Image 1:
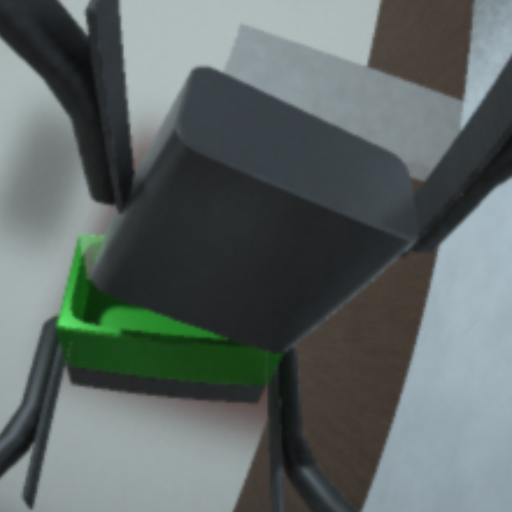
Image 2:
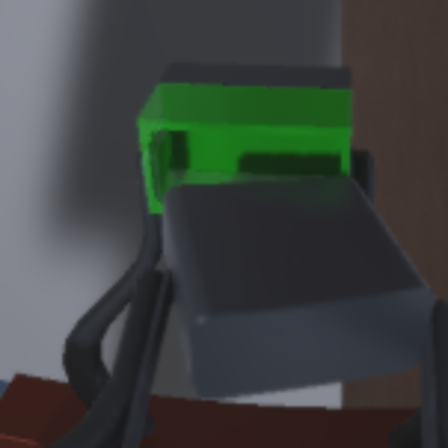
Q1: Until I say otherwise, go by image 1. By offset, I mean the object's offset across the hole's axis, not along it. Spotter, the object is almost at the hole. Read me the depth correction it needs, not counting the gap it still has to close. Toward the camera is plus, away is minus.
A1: -3 mm
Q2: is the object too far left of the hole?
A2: no
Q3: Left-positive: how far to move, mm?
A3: 4 mm
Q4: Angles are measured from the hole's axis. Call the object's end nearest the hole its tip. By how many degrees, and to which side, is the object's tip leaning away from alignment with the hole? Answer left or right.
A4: 19 degrees, left
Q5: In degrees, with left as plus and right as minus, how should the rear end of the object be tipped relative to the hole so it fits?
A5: +19°
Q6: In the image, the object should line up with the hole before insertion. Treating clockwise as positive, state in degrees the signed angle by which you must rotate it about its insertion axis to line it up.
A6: -6°
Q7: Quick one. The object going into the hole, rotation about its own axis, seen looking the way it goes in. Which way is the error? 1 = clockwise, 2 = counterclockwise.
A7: 1
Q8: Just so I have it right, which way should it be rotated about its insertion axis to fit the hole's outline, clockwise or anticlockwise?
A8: Anticlockwise
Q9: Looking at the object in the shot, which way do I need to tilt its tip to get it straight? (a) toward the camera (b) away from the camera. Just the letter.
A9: b
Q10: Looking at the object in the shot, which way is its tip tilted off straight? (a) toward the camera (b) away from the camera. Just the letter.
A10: a
